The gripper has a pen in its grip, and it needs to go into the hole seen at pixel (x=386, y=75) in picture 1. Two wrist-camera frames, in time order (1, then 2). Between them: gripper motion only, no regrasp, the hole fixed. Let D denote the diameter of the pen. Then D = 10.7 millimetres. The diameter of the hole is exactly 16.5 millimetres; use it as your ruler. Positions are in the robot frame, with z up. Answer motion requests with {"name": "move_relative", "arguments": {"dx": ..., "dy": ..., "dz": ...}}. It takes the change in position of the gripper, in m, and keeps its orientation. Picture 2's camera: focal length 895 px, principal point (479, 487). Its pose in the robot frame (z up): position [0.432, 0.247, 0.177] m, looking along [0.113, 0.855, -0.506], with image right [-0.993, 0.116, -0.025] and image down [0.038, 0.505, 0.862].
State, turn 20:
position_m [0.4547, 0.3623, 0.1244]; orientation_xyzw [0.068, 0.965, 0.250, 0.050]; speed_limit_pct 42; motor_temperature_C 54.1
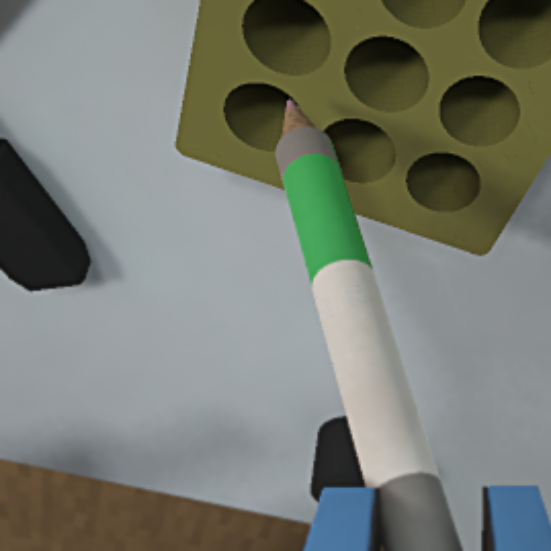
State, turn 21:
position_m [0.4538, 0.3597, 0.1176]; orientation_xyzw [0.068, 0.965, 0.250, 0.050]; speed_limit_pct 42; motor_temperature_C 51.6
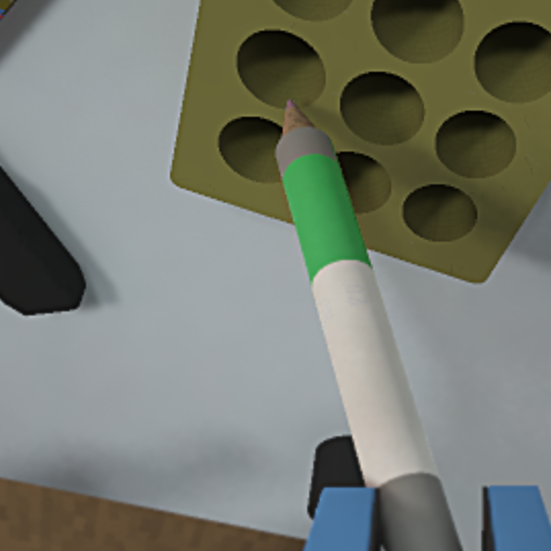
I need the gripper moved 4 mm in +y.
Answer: {"name": "move_relative", "arguments": {"dx": 0.0000, "dy": 0.0040, "dz": 0.0000}}

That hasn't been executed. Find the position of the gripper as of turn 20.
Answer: [0.4547, 0.3623, 0.1244]

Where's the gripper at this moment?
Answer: [0.4538, 0.3597, 0.1176]
